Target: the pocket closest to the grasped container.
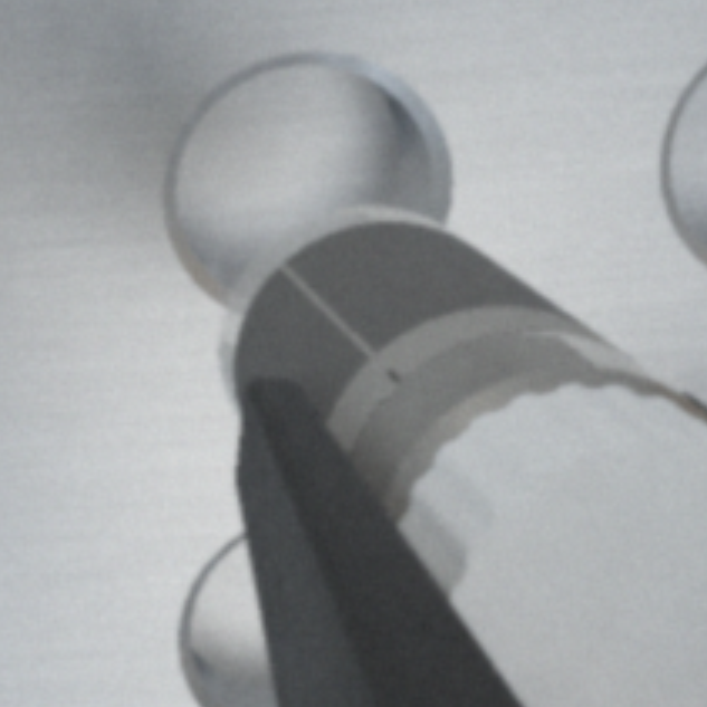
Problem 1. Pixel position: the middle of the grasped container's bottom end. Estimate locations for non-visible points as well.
(355, 338)

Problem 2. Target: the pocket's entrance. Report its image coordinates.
(307, 191)

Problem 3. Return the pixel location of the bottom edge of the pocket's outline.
(297, 312)

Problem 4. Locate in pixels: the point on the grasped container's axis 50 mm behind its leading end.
(547, 528)

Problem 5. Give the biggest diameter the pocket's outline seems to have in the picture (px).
261 px

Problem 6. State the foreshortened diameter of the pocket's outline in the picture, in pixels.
240 px

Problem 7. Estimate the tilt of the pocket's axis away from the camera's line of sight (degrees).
18°

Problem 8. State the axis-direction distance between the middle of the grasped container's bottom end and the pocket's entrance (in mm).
36.2 mm

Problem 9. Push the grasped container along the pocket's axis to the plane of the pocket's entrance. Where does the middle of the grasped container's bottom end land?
(273, 241)

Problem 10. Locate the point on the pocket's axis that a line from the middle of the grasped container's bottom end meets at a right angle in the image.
(395, 281)

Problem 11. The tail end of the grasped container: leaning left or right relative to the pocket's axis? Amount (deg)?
Right, 1°

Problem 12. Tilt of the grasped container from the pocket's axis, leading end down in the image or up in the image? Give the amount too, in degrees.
Down, 1°

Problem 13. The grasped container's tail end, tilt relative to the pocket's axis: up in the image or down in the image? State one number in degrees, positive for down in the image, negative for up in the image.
-1

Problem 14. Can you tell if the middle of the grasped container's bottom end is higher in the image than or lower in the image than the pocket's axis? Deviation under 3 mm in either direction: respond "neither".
Lower

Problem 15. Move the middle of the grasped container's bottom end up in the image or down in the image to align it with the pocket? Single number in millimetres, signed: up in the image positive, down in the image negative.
5.6
